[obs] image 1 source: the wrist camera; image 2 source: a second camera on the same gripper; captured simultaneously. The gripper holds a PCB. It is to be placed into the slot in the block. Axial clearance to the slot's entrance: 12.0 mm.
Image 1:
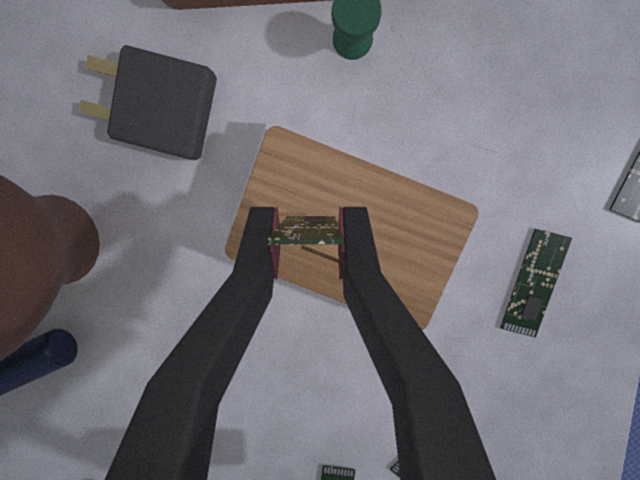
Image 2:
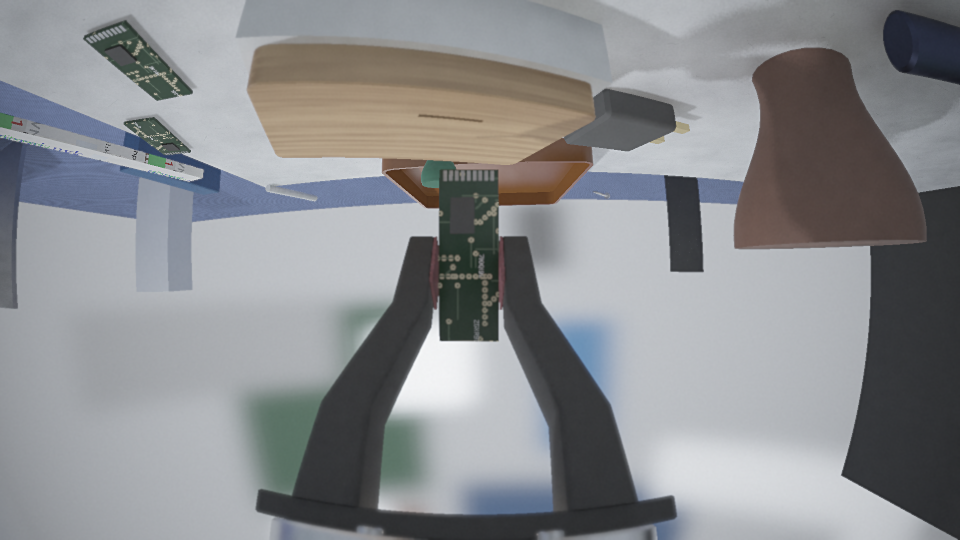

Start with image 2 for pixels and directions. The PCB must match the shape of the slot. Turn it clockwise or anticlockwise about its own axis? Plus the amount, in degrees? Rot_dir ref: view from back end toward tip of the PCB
clockwise, 21°
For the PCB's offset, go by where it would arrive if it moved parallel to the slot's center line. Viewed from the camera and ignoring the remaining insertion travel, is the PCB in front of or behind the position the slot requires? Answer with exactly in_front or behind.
behind
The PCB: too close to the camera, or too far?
Too far
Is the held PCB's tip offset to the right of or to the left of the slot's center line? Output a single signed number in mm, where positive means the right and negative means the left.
5.2
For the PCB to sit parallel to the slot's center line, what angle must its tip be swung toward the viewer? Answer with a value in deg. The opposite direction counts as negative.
1
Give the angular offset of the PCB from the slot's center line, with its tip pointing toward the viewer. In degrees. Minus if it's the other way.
-1
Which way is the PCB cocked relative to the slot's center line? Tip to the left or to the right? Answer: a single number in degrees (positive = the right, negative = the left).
2
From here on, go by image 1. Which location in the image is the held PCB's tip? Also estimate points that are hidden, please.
[310, 217]
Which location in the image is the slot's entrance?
[322, 254]
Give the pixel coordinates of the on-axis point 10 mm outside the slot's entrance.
[321, 259]
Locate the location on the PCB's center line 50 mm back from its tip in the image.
[306, 236]
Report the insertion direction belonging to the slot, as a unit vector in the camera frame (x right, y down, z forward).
[0.03, -0.15, 0.99]
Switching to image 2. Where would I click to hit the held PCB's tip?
[468, 169]
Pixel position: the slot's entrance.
[451, 118]
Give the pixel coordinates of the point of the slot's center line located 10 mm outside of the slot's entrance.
[452, 148]
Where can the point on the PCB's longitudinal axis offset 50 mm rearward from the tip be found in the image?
[468, 317]
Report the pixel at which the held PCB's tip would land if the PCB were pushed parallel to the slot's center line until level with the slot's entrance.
[467, 137]
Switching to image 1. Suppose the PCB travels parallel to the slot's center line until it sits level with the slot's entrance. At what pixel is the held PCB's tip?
[312, 215]
